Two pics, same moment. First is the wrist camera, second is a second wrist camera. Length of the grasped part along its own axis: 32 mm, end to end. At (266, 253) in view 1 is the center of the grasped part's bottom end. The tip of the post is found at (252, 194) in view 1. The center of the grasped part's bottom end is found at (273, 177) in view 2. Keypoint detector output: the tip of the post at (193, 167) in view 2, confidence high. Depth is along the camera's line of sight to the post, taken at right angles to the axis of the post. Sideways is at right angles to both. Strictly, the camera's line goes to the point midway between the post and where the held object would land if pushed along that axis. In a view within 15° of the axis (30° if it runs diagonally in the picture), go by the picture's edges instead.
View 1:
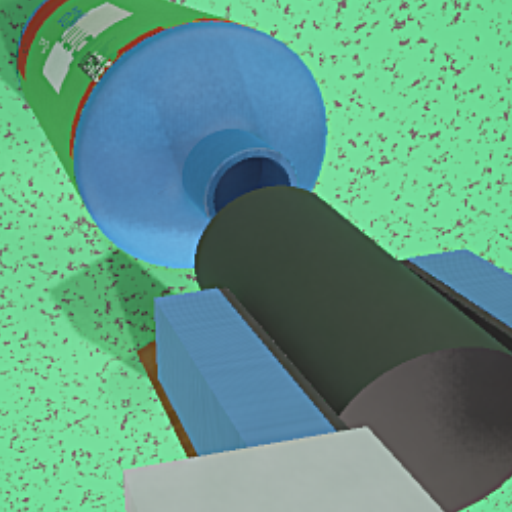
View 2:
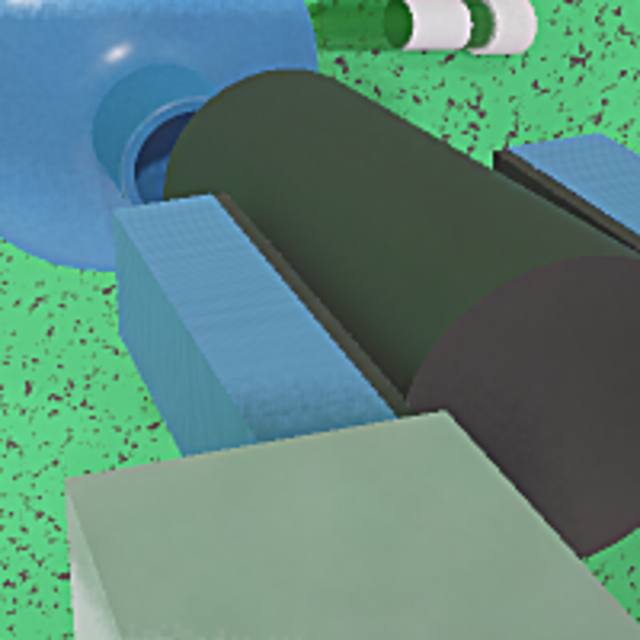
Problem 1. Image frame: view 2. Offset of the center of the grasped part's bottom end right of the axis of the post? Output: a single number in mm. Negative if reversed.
4
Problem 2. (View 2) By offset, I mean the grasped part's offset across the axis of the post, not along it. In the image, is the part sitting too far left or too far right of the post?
Right
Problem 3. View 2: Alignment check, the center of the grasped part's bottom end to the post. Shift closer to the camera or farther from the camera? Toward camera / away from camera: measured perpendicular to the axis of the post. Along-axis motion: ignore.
Farther
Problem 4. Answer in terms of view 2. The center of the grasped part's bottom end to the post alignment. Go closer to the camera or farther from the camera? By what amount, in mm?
1 mm farther
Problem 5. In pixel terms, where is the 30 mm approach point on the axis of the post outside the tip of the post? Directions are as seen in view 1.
(389, 309)
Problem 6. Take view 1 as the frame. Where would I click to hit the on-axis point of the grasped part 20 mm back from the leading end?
(354, 352)
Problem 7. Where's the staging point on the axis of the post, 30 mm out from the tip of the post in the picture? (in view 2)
(369, 364)
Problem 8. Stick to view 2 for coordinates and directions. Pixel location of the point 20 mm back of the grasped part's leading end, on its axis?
(424, 303)
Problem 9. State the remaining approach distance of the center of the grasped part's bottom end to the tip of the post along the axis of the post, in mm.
10 mm
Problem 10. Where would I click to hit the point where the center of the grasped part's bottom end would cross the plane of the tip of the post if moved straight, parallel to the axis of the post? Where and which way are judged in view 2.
(222, 128)
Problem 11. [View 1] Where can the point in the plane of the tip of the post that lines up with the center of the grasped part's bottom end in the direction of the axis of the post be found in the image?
(232, 219)
